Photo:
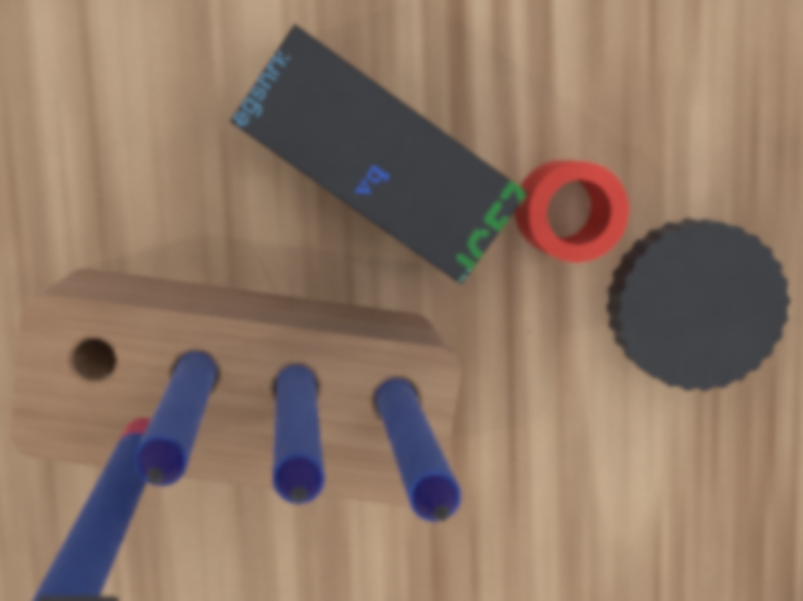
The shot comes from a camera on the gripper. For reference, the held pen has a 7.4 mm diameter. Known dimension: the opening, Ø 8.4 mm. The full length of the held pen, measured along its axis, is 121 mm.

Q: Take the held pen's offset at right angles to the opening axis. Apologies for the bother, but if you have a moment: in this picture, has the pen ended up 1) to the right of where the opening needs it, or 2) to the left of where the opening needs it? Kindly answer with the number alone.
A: 1

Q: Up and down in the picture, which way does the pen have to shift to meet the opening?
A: Up

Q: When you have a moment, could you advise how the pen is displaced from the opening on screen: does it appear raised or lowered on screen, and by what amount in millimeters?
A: Lowered, 12.5 mm
